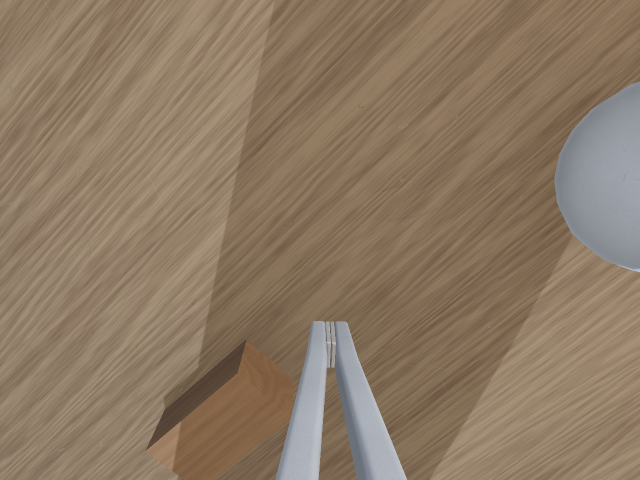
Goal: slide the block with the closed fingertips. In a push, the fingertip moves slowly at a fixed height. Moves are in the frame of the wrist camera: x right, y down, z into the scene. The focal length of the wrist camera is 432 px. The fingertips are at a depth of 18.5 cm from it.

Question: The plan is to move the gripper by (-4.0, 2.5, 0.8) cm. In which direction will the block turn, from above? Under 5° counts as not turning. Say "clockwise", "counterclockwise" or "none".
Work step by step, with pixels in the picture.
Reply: The push goes from (329, 333) to (239, 385).
In the picture, it goes mostly left.
The center of mass is at (223, 413).
The push's line passes above the center of mass.
Pushing left, above the center of mass, turns it counterclockwise.
Answer: counterclockwise

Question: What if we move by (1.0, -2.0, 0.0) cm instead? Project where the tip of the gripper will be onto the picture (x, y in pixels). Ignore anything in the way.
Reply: (353, 286)

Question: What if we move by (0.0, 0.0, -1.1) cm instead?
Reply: (329, 338)

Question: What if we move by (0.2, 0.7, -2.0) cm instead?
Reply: (336, 362)

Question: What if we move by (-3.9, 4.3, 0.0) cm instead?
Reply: (236, 433)
